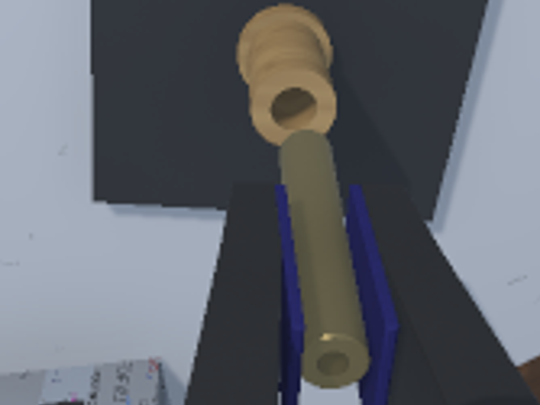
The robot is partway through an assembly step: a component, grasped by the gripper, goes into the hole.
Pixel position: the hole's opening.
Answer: (293, 109)
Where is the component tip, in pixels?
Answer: (305, 152)
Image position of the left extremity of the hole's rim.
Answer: (270, 113)
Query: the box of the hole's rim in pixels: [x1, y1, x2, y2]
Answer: [270, 87, 317, 130]
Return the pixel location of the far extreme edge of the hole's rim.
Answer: (297, 129)
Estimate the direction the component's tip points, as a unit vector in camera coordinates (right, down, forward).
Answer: [0.02, -0.57, 0.82]
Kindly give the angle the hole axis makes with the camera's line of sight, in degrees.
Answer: 26
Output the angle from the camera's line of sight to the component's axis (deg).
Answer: 29
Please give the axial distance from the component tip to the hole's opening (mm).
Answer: 25.6
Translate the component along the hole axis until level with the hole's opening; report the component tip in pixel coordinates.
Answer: (294, 92)
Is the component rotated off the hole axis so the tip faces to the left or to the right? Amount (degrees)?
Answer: 1 degree right
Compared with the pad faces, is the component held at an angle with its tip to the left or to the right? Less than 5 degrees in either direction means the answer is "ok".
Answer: ok
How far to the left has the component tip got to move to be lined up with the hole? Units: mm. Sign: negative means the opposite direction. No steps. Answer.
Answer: 0.7
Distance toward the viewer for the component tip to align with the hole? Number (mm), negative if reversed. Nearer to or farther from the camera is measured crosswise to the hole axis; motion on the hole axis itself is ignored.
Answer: -3.7
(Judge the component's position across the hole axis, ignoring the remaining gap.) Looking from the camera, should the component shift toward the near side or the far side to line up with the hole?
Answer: Far side
